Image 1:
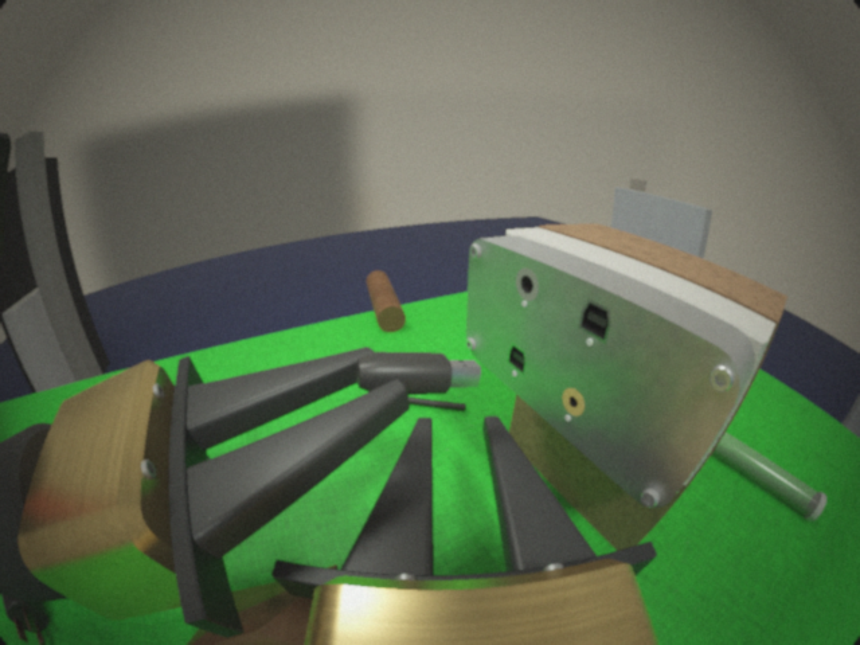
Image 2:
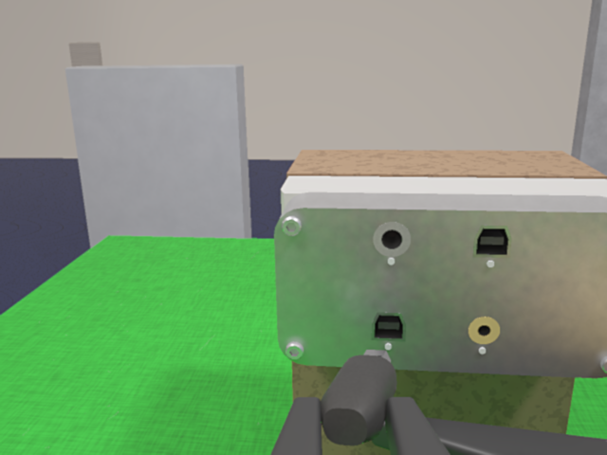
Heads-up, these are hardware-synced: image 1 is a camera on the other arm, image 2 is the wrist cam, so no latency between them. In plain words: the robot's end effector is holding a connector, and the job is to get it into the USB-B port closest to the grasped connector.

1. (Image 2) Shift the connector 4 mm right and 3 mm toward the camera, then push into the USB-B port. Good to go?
No. Tilt the connector's back end 10° right and 12° away from the camera, pivoting on its leading end. Roll it 6° clockwise, as seen from its back end. Then make that move, and push it straight in.
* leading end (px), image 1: (475, 372)
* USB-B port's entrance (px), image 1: (517, 358)
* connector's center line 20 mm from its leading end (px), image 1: (422, 373)
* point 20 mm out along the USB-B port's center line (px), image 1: (471, 374)
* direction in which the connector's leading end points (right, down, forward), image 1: [0.95, 0.04, 0.32]
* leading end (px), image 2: (377, 362)
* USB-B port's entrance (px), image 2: (388, 326)
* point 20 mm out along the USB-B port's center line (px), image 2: (391, 361)
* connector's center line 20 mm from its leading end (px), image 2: (363, 389)
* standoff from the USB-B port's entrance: 16 mm
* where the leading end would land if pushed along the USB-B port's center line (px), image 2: (376, 335)
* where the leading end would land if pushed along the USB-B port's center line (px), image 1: (509, 360)

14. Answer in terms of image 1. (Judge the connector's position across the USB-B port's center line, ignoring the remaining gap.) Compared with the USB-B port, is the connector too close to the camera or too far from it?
Too far
